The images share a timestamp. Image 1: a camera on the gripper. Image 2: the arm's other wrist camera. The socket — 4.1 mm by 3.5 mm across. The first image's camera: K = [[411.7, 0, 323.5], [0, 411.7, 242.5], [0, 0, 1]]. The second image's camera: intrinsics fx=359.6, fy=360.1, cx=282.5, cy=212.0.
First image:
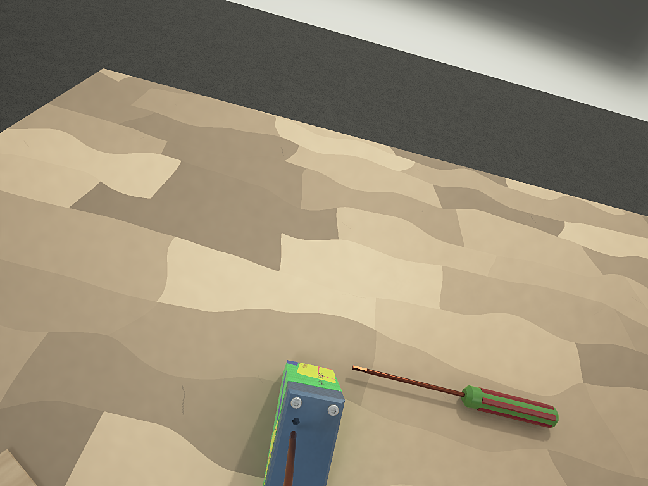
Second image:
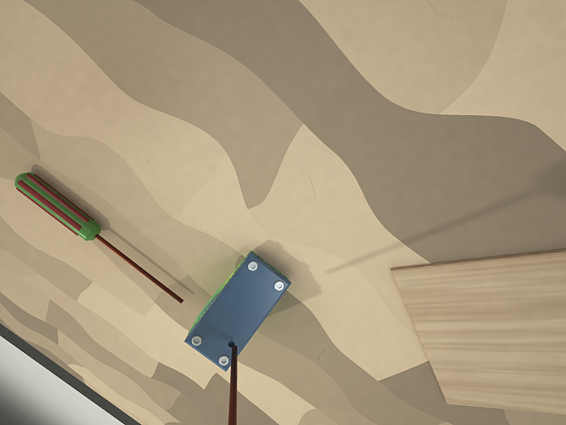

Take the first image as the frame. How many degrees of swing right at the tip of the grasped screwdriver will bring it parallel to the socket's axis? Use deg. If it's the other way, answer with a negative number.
-3
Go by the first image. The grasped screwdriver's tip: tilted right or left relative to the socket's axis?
Right
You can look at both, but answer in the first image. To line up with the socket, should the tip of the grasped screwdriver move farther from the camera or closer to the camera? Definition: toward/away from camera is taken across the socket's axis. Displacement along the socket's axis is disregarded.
Closer
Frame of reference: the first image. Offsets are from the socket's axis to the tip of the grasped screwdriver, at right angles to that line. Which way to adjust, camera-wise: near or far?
Near.
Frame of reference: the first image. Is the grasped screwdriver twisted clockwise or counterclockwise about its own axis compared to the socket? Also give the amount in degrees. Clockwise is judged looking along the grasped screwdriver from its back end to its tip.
Hard to tell from this view: somewhere between 5° clockwise and 32° counterclockwise. A closer look or another angle would help.
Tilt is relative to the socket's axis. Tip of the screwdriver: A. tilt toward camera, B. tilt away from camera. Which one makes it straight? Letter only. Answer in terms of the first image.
A
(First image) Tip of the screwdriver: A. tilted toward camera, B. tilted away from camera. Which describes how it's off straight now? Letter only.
B
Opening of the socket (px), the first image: [295, 421]
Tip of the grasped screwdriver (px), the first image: [293, 433]
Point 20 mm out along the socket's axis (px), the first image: [297, 438]
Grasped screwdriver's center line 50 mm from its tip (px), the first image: [288, 482]
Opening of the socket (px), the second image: [231, 344]
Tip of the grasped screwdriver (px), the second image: [234, 347]
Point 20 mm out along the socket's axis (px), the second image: [229, 356]
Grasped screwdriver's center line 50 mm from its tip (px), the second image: [233, 397]
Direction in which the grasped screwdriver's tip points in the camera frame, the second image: [-0.12, -0.05, 0.99]
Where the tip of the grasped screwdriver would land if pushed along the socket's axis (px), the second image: [235, 341]
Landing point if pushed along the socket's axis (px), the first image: [292, 425]
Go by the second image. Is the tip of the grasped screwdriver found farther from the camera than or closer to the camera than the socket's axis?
Closer
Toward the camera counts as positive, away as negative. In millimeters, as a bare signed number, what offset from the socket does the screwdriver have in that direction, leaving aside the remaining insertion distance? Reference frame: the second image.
1.5
